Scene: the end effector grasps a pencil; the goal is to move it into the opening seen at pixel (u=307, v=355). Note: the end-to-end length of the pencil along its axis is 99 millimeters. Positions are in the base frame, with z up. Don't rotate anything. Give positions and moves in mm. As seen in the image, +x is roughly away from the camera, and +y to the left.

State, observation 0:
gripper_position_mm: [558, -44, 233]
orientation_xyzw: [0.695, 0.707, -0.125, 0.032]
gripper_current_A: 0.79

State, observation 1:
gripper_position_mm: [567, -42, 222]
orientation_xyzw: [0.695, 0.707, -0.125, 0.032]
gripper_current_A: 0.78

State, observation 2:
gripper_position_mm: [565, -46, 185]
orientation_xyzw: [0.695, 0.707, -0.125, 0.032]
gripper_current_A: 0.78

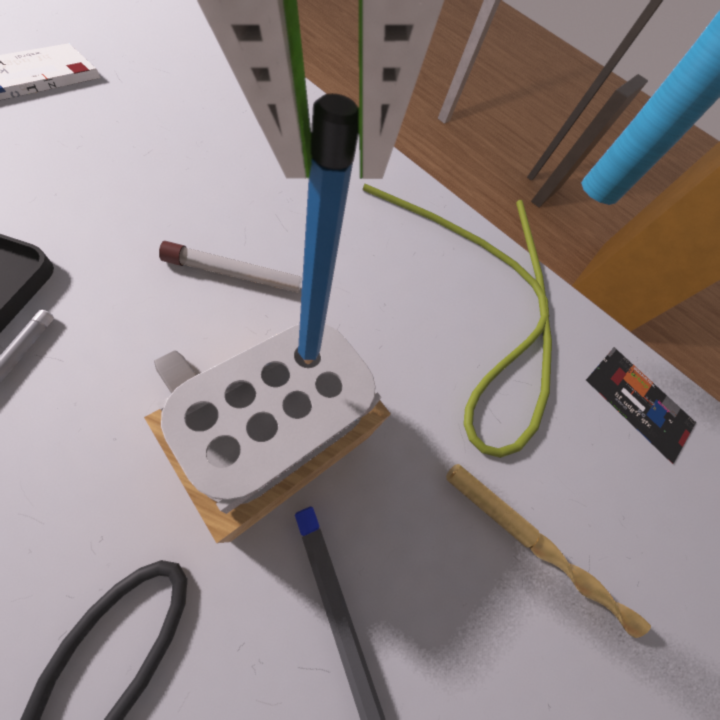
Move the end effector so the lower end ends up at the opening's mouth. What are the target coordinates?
[575, -46, 173]
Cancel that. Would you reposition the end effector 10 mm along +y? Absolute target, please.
[565, -36, 185]
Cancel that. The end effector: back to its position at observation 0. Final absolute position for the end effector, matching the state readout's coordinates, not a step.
[558, -44, 233]
